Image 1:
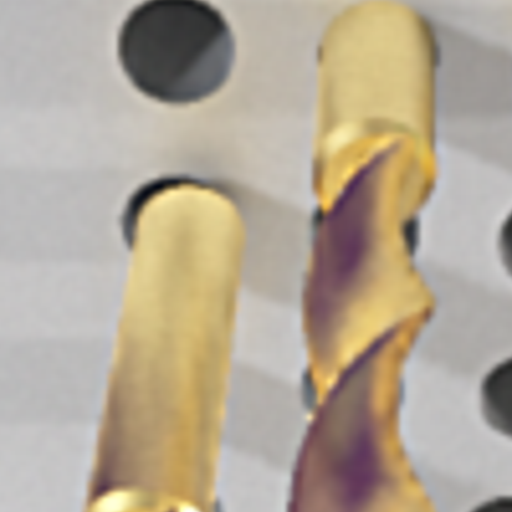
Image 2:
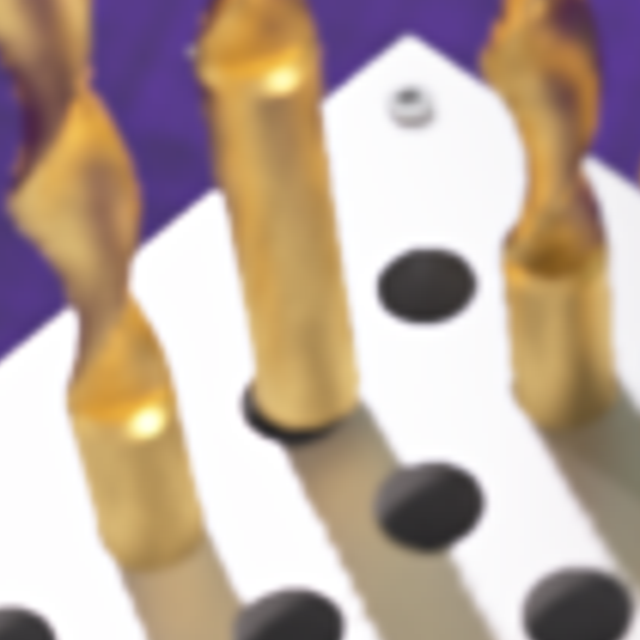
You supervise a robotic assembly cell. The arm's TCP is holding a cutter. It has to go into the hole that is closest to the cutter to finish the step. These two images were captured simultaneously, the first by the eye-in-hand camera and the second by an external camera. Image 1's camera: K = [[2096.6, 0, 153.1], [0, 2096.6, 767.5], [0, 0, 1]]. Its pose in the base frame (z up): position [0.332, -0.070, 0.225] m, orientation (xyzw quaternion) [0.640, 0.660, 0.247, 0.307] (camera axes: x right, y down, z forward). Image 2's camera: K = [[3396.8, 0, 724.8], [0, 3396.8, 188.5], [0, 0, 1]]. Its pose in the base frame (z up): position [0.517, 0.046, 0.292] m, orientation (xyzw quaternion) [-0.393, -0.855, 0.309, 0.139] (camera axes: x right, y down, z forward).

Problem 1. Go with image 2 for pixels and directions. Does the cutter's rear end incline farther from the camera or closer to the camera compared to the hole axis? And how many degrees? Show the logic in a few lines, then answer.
If it were straight, the cutter would be seen about 37° from end-on
It's seen about 38° from end-on
Its rear end leans 38 - 37 = 1° farther from the camera, so its leading end points closer to the camera
Final answer: 1 deg farther
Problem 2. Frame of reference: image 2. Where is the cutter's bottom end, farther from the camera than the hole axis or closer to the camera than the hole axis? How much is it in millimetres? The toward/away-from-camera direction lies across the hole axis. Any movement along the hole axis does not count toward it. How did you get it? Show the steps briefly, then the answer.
Image 2: leading end at (310, 388), hole at (292, 401)
Image 1: leading end at (191, 230), hole at (176, 225)
Let g be the gap along the axis, d the offset away from image 2's camera, and s the offset to the right in image 2
s ≈ 1.5 mm
In image 2 it looks 0.7 mm out along the axis: 0.6 g + 0.8 d = 0.7
In image 1 it looks 0.2 mm out along the axis: 0.53 g - 0.42 d - 0.74 s = 0.2
Solving: g = 2.0 mm, d = -0.6 mm
Final answer: 0.6 mm closer
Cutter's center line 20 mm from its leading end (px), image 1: (168, 378)
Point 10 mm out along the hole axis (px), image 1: (165, 296)
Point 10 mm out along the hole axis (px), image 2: (278, 322)
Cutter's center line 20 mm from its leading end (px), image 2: (283, 222)
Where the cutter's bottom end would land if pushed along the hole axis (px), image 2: (312, 403)
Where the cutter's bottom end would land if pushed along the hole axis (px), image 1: (193, 216)
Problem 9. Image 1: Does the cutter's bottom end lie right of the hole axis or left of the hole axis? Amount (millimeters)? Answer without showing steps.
1.3 mm right
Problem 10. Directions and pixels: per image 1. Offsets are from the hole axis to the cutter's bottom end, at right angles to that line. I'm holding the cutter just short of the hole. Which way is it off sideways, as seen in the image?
Right.
